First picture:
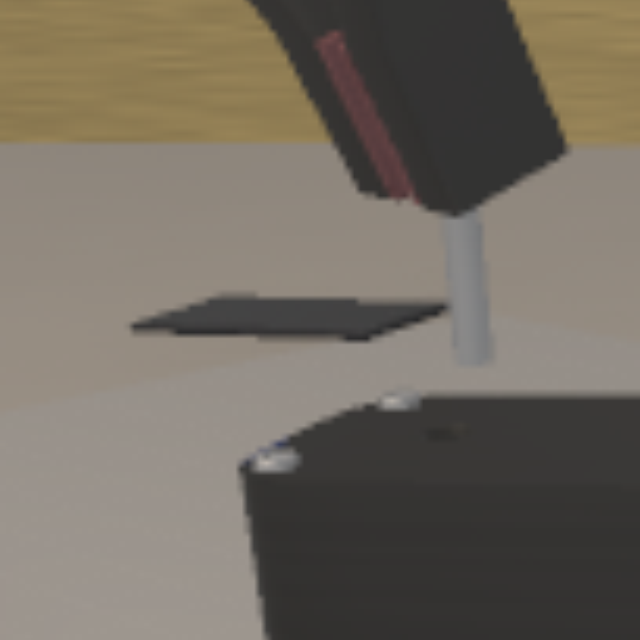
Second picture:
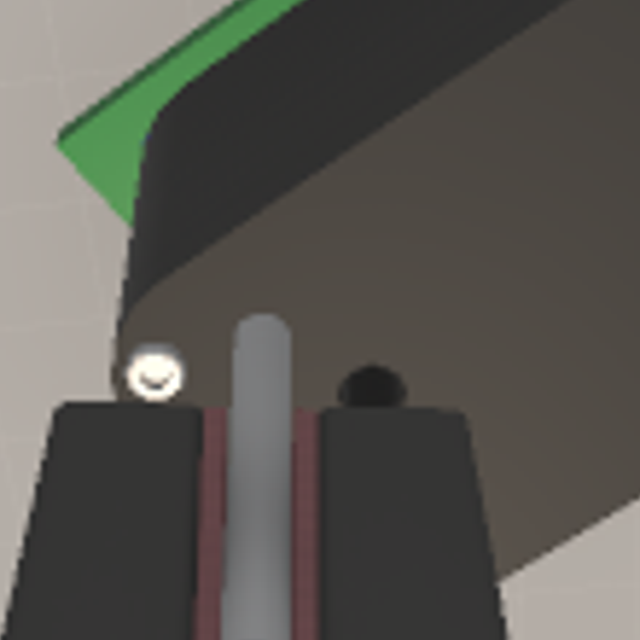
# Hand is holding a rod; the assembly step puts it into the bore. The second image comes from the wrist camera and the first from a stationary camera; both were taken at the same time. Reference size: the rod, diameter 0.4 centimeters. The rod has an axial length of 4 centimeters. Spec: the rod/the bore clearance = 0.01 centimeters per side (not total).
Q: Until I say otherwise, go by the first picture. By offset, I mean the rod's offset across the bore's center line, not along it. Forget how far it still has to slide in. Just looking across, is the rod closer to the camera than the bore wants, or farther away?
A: farther away

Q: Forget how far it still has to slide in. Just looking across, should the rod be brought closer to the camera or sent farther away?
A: closer

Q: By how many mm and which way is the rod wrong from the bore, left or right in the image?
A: 3.5 mm right

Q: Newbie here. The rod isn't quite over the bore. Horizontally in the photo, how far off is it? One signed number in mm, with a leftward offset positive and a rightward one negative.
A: -3.5 mm

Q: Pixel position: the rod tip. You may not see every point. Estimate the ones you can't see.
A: x=474, y=362

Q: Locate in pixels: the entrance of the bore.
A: x=448, y=432

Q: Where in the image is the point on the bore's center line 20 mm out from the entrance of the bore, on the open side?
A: x=423, y=236

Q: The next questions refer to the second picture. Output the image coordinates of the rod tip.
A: x=262, y=338

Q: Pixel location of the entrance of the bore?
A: x=372, y=394

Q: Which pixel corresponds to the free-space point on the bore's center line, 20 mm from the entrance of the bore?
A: x=382, y=548

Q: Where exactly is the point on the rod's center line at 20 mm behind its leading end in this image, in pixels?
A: x=259, y=485

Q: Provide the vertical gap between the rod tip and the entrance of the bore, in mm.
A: 4.8

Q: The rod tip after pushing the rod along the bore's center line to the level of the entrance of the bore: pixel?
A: x=263, y=306

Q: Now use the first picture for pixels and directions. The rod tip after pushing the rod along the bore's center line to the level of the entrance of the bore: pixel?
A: x=479, y=407
